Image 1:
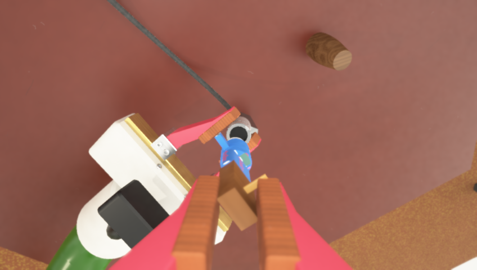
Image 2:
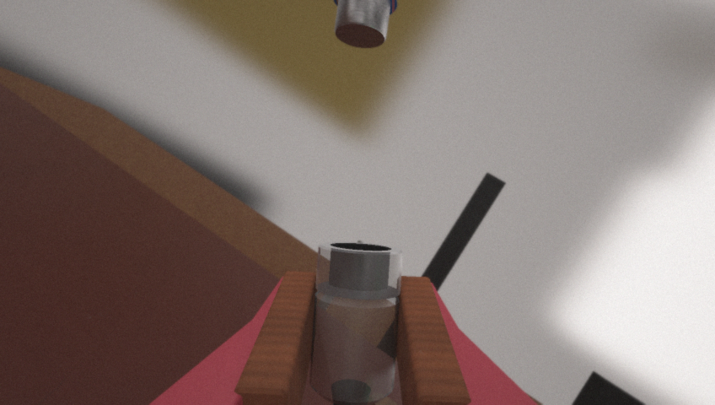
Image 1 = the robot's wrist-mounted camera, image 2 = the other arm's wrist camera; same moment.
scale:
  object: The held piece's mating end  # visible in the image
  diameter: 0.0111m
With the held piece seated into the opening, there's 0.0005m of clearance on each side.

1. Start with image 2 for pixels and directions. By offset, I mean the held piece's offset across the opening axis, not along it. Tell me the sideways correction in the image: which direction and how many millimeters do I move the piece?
Right, 3 mm

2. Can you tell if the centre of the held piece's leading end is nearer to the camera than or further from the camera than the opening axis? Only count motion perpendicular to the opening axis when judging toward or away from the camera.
Further

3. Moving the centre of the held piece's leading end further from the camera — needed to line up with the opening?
No

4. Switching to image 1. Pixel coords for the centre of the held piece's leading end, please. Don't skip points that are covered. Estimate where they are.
x=235, y=147

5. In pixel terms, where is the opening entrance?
x=238, y=135

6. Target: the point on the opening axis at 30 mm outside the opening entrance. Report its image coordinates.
x=236, y=147

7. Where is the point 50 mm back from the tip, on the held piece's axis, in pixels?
x=237, y=194

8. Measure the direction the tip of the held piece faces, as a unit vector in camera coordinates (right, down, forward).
[-0.03, -0.27, 0.96]

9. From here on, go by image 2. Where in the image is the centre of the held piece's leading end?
x=359, y=36

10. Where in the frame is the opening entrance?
x=360, y=246

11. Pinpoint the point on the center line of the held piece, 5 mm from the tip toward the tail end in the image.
x=363, y=13

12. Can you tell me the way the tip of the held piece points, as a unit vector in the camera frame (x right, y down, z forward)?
[-0.14, 0.99, -0.03]

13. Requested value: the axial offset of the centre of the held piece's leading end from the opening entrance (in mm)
44 mm

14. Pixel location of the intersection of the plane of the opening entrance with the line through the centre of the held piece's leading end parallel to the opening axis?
x=345, y=244

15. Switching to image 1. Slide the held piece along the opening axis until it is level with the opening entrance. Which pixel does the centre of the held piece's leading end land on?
x=238, y=129
